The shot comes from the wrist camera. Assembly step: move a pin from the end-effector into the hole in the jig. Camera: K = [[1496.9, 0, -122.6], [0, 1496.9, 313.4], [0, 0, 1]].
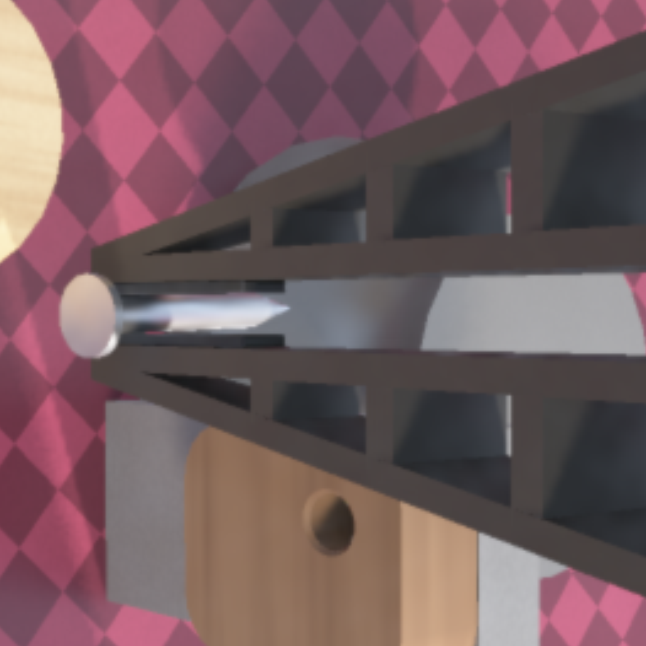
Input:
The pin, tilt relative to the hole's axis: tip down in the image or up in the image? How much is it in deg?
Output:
up, 1°
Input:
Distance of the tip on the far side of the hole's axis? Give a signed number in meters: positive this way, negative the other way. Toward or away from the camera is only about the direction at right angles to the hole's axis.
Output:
+0.0007
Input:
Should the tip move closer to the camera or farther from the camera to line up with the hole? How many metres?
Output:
closer, 0.0007 m
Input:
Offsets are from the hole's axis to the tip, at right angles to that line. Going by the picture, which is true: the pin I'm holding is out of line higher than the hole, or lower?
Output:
higher
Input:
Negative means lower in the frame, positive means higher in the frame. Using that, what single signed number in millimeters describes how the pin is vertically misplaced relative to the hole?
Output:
+21.5 mm
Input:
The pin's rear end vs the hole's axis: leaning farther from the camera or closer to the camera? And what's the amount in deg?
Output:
closer, 2°
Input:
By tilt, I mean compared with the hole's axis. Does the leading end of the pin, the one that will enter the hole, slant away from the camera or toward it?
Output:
away
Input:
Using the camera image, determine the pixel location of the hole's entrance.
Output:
x=328, y=522
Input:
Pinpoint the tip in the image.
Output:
x=286, y=308
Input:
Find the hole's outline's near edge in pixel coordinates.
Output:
x=350, y=523
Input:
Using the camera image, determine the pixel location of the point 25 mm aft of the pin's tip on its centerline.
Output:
x=97, y=315
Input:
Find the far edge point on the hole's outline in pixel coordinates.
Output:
x=306, y=522
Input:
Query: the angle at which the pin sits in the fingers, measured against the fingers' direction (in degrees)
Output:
87°
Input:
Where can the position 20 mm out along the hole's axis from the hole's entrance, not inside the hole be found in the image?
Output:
x=176, y=539
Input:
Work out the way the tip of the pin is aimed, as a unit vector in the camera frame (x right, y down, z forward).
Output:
[0.84, -0.03, 0.55]
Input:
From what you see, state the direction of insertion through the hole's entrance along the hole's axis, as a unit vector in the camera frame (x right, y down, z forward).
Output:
[0.86, -0.01, 0.52]
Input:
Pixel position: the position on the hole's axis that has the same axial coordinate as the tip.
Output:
x=309, y=524
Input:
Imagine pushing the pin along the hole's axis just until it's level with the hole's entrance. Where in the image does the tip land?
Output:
x=304, y=308
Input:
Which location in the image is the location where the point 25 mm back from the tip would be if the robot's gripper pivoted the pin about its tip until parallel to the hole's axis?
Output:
x=90, y=309
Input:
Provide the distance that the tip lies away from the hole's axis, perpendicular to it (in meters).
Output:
0.0215 m
